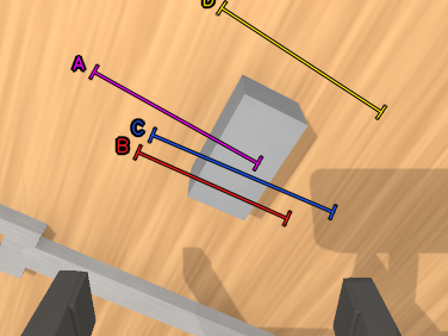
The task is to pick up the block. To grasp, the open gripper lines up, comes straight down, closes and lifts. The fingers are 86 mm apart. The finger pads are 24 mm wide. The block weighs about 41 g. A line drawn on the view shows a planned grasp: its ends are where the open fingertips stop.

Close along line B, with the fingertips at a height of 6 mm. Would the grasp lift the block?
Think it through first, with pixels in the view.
Open fingertips: (137, 152) and (287, 218)
Way in: clear.
The fingers overlap it by 21 mm from their tips.
Width at the pads: 29 mm
Once gripped, the pads press on it head-on.
Weight: about 41 g
Center of mass: (243, 148), 25 mm horizontally from the middle of where it's gripped
The pads can hold that.
Answer: Yes.
